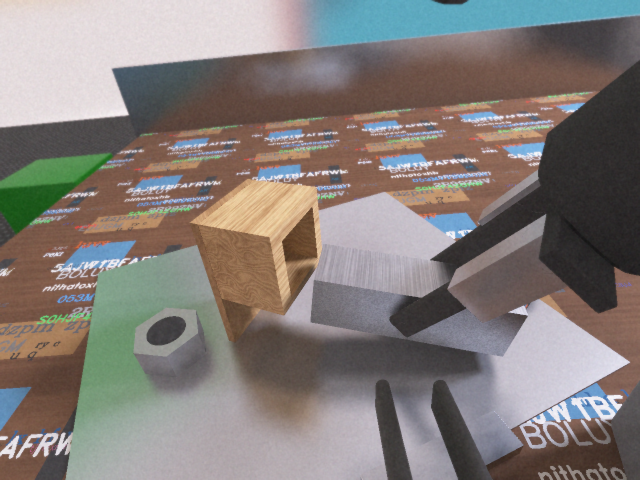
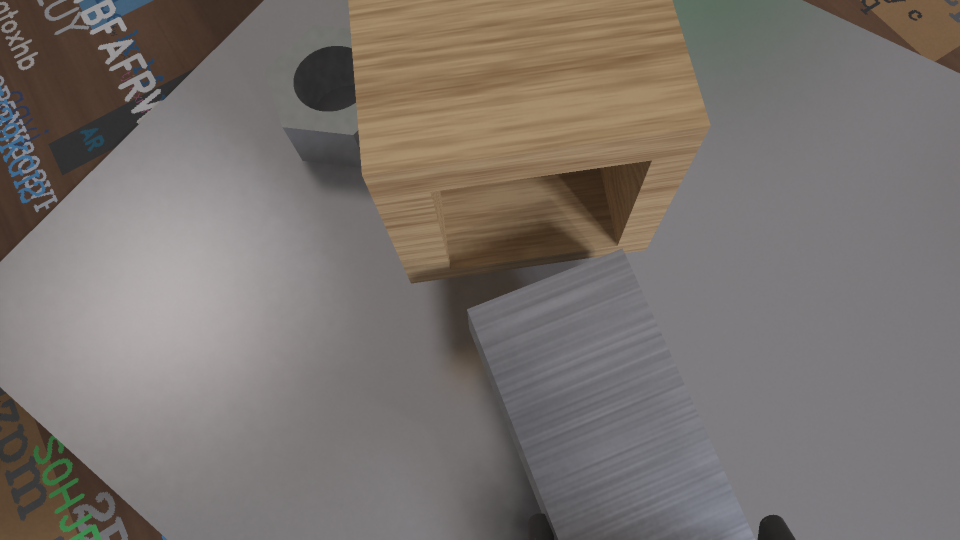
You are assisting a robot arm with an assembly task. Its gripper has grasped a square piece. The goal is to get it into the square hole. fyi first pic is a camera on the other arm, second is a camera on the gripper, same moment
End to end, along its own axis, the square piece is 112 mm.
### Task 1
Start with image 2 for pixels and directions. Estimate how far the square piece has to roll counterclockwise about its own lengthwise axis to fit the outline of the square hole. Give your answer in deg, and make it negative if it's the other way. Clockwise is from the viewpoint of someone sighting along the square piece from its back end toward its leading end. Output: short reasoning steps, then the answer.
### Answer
Across its leading end, its midline runs from (468, 320) to (606, 266)
Matched to the square hole, that would run from (468, 320) to (606, 265)
So it's rolled about 1° clockwise
Final answer: 1
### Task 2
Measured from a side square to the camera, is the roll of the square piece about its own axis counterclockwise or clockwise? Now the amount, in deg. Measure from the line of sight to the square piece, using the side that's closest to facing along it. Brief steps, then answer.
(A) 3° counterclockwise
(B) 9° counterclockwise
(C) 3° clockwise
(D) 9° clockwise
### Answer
Across its leading end, its midline runs from (468, 320) to (606, 266)
Square to the camera, that would run from (469, 321) to (607, 264)
So it's rolled about 9° clockwise
Final answer: D
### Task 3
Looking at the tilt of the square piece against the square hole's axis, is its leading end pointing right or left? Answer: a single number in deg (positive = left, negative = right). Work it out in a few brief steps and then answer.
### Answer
Leading end at (537, 293)
50 mm back along its center line: (627, 505)
If it were straight, that would be at (578, 524)
The difference has a component of 52.9 px right
At about 4.82 px/mm, that's 52.9 / 4.82 = 11.0 mm
Its back end leans asin(11.0 / 50) = 13° that way, so its leading end points left
Final answer: 13
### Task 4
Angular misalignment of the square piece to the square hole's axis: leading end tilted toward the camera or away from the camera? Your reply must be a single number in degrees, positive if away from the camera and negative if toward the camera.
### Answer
-10
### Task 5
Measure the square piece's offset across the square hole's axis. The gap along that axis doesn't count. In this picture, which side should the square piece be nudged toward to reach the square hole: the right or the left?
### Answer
It should be nudged toward the right.
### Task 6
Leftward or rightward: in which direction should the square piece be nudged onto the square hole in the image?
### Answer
Rightward
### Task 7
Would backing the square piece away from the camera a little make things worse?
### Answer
Yes
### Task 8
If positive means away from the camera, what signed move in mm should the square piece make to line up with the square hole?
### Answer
-22.0 mm
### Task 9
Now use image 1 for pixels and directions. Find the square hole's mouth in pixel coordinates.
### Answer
(302, 250)
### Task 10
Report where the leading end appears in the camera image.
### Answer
(316, 282)
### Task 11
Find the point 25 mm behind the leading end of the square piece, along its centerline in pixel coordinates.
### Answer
(357, 289)
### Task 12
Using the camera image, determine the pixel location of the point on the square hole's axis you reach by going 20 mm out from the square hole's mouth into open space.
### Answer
(333, 256)
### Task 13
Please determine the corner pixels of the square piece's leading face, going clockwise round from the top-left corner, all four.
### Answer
(323, 243), (319, 284), (310, 322), (313, 279)
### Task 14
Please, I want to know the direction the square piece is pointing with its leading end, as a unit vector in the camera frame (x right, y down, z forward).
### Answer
[-0.98, -0.15, 0.10]
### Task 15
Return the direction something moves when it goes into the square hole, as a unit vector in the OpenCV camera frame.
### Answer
[-0.91, -0.16, 0.38]
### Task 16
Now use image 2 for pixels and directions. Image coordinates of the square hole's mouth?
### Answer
(537, 222)
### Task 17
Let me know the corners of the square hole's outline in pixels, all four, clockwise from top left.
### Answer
(430, 191), (652, 160), (617, 245), (450, 269)
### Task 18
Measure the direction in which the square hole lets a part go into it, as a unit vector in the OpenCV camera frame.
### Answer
[-0.13, -0.93, 0.35]
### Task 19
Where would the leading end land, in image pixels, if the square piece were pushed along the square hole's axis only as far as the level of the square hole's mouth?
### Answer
(532, 262)
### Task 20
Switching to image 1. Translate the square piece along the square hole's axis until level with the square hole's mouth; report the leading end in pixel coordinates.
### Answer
(305, 279)
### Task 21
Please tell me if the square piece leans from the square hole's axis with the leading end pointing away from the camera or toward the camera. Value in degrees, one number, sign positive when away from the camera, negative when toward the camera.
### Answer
-16
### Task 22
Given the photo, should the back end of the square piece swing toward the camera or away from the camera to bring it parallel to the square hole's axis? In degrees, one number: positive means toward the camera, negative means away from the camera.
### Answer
16
